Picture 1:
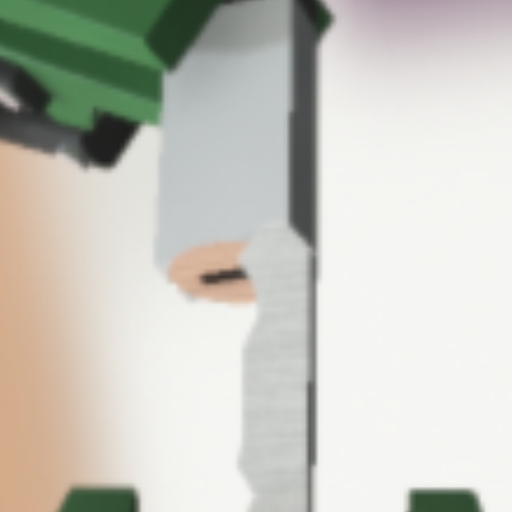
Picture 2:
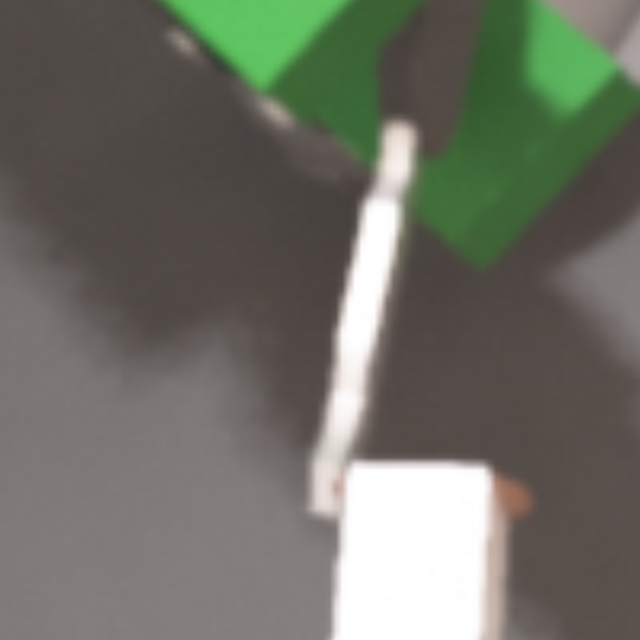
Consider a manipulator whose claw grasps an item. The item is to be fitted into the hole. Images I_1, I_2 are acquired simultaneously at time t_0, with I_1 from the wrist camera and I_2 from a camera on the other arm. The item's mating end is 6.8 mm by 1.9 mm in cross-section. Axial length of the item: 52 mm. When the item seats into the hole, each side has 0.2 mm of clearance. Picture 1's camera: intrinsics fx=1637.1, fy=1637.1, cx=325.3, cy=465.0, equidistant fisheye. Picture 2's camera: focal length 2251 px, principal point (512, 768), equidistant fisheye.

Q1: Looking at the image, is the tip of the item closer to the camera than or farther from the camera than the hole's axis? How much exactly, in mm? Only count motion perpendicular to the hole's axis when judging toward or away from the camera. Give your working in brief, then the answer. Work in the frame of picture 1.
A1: Picture 1: tip at (277, 225), hole at (236, 273)
Picture 2: tip at (327, 516), hole at (432, 496)
Let g be the gap along the axis, d the offset away from picture 1's camera, and s the offset to the right in picture 1
s ≈ 3.6 mm
In picture 1 it looks -4.3 mm out along the axis: 0.89 g + 0.45 d - 0.01 s = -4.3
In picture 2 it looks -6.9 mm across the axis (right is positive): 0.86 d + 0.5 s = -6.9
Solving: g = 0.3 mm, d = -10.1 mm
Answer: 10.1 mm closer
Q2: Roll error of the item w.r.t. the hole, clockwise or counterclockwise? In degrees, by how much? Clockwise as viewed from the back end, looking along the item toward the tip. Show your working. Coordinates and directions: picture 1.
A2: Across its tip, its midline runs from (267, 226) to (288, 224)
Matched to the hole, that would run from (266, 226) to (288, 224)
So it's rolled about 1° counterclockwise
Answer: 1 degree counterclockwise
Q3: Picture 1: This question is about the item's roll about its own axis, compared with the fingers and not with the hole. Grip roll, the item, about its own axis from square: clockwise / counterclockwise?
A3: Counterclockwise
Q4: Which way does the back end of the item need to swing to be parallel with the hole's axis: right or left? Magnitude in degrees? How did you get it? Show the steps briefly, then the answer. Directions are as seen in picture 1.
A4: Tip at (277, 225)
20 mm back along its center line: (273, 449)
If it were straight, that would be at (274, 439)
The difference has a component of 0.4 px left
At about 12.03 px/mm, that's 0.4 / 12.03 = 0.0 mm
Its back end leans asin(0.0 / 20) = 0° that way
Answer: 0 degrees
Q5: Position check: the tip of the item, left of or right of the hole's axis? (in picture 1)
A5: Right
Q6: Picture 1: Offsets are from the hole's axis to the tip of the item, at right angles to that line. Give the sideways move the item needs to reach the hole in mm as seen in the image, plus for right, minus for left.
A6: -3.6 mm
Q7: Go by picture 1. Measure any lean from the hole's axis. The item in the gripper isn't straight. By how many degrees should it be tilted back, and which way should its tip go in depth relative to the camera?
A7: 8°, tip away from the camera
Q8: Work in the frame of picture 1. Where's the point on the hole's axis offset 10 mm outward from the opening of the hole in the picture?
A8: (233, 372)
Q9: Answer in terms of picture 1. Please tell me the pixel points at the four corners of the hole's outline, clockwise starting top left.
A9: (196, 274), (268, 262), (277, 273), (205, 284)
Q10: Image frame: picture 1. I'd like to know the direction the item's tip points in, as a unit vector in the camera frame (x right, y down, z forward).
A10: [0.01, -0.98, 0.21]
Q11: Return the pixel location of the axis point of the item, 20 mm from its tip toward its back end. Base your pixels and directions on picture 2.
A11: (384, 238)
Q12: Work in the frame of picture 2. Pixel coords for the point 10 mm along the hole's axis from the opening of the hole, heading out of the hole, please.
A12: (443, 348)
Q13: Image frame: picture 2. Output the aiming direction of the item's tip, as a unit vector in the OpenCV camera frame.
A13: [-0.18, 0.98, -0.08]
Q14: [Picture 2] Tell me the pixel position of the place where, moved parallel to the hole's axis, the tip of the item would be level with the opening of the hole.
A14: (327, 520)
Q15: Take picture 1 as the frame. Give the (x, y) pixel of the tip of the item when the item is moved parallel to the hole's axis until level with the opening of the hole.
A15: (277, 222)
